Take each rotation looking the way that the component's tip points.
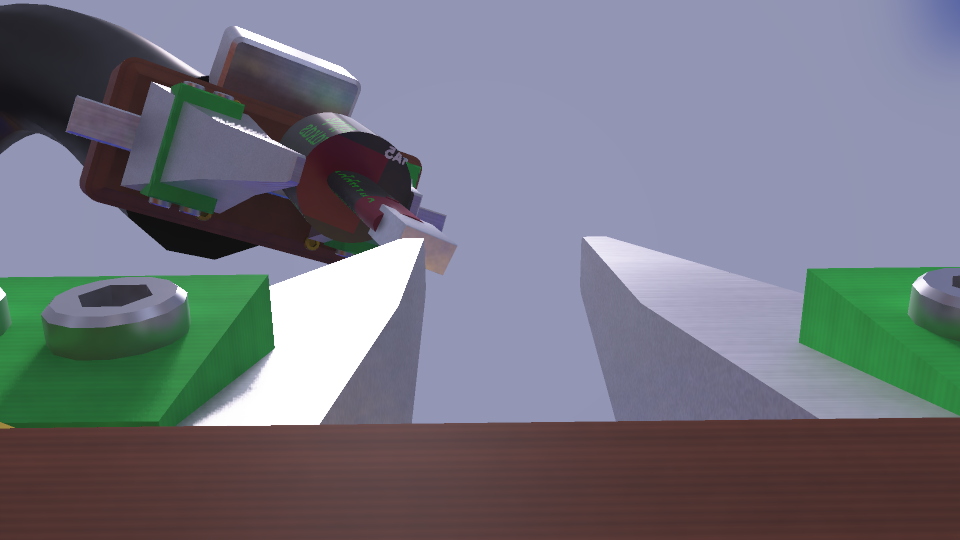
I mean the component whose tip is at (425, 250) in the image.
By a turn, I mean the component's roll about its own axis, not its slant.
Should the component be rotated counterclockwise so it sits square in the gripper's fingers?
No
